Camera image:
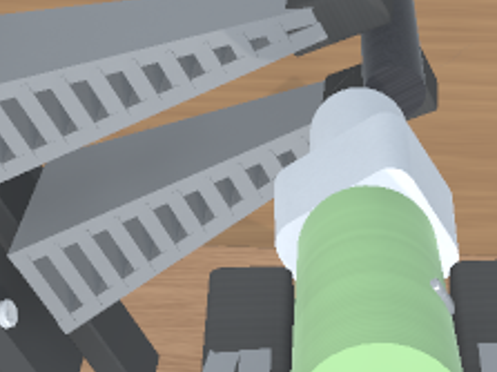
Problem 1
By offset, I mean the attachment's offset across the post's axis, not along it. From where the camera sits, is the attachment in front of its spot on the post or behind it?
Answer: behind

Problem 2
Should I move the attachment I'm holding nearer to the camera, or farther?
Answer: I should move it nearer.

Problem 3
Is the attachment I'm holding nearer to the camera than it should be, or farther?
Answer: It's farther than it should be.

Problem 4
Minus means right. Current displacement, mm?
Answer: 6.2 mm

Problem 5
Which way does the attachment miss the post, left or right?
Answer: left

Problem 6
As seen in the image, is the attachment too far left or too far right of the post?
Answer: Too far left

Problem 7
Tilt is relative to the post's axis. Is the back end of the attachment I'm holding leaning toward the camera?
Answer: Yes.

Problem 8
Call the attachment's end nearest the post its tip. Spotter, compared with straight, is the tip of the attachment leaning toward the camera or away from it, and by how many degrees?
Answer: Away from the camera, 14°
